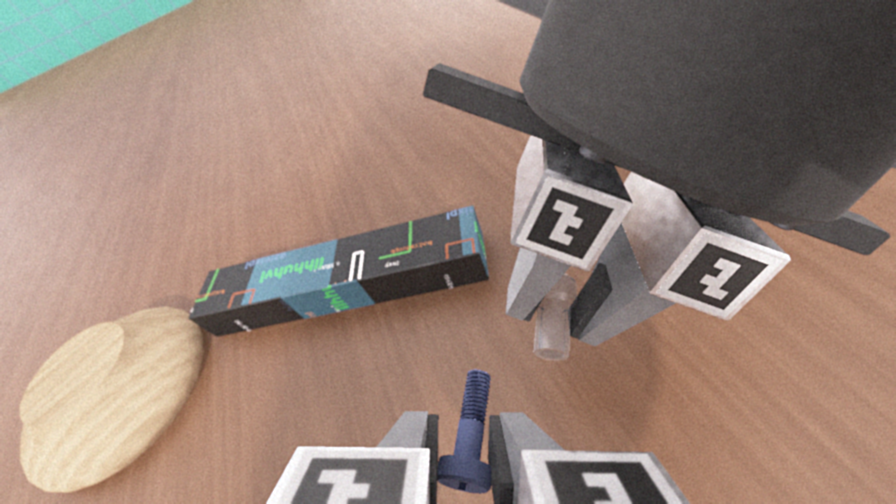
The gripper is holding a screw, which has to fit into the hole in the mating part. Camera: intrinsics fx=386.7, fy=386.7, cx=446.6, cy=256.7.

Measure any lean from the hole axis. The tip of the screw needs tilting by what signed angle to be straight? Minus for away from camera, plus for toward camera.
+8°
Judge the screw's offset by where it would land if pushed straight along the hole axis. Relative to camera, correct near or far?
Far
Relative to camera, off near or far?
Near
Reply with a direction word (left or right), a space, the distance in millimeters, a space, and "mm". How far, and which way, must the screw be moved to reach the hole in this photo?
right 17.5 mm
